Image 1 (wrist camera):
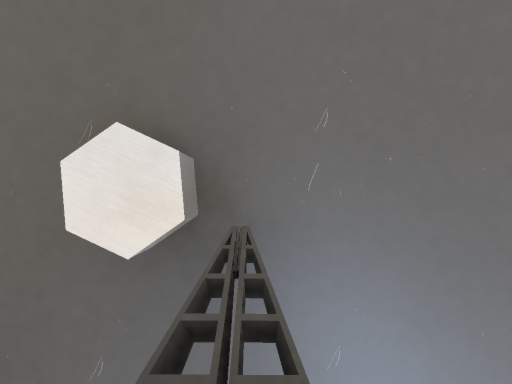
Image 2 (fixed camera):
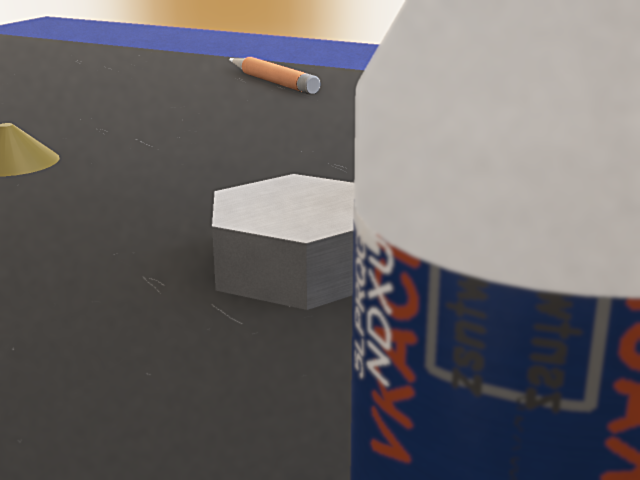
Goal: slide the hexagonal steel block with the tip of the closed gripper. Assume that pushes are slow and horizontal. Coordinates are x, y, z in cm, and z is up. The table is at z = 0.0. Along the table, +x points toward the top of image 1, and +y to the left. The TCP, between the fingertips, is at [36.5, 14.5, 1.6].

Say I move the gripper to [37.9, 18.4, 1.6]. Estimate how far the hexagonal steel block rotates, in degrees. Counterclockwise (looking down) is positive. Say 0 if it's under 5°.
0

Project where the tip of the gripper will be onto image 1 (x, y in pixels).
[176, 206]

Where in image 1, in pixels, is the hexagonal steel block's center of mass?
[136, 190]
